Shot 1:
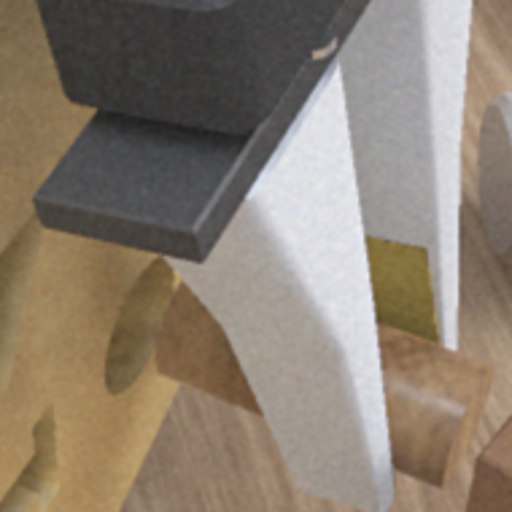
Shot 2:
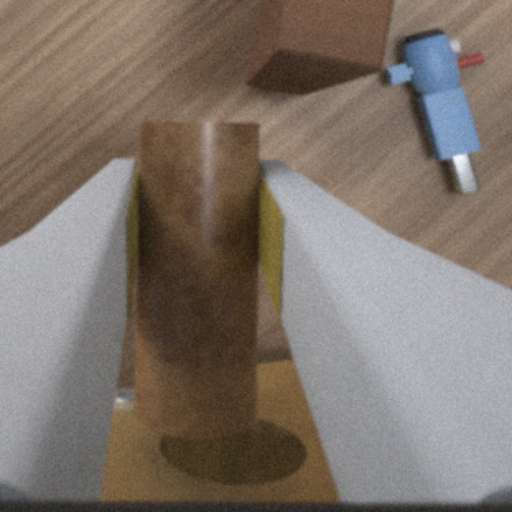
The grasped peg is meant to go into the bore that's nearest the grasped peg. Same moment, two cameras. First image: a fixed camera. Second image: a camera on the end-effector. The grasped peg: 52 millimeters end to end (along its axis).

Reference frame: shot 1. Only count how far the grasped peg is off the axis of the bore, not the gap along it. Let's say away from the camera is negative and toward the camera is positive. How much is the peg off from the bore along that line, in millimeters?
-5 mm
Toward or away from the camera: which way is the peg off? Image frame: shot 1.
Away from the camera
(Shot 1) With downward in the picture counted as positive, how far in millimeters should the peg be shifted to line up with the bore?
+4 mm
